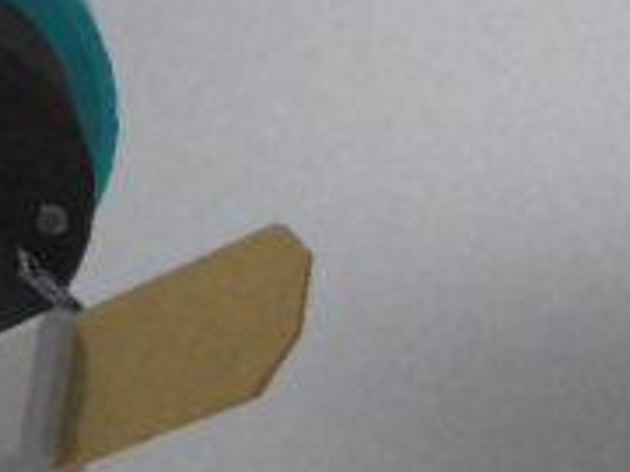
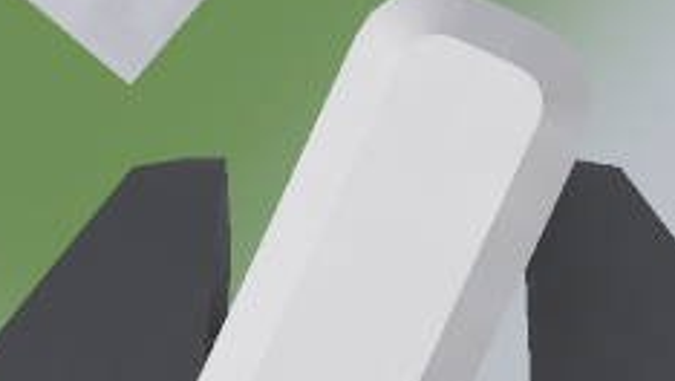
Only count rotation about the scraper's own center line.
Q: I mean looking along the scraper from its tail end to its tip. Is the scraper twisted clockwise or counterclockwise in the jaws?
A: Clockwise
